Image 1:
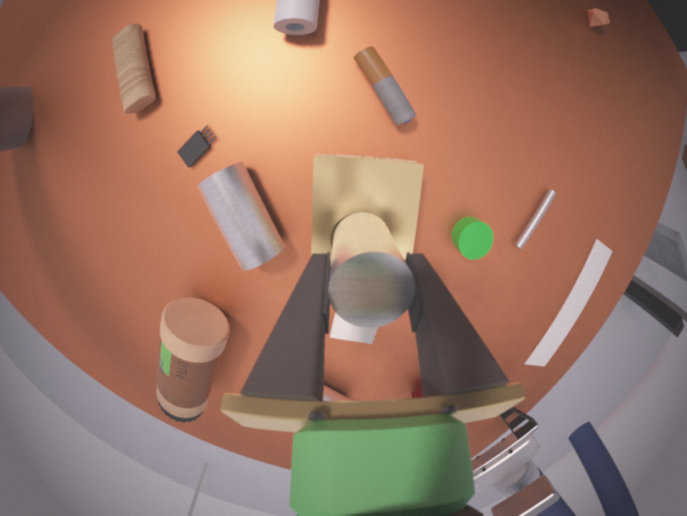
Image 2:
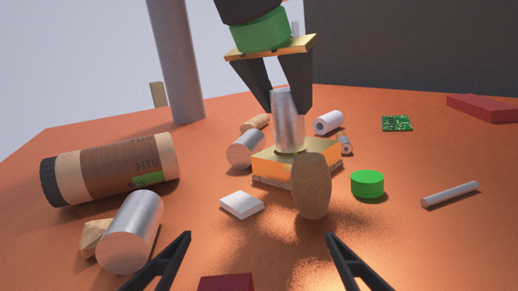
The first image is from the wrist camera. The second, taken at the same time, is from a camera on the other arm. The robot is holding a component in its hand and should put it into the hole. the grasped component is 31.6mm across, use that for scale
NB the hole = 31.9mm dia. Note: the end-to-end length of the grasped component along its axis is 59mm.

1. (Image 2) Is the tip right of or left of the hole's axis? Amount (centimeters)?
Right, 0.2 cm

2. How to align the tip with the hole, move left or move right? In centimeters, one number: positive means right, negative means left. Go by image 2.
-0.2
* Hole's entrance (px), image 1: (358, 240)
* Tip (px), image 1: (362, 240)
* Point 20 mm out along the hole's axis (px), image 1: (360, 253)
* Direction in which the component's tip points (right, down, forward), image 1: [0.00, -0.38, 0.93]
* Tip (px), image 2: (291, 147)
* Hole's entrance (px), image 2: (289, 150)
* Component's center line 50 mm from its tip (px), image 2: (286, 98)
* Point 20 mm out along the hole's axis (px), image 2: (287, 131)
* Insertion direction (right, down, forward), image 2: [0.13, 0.94, 0.31]
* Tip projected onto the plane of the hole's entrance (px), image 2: (291, 150)
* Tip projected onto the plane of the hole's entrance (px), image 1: (361, 238)
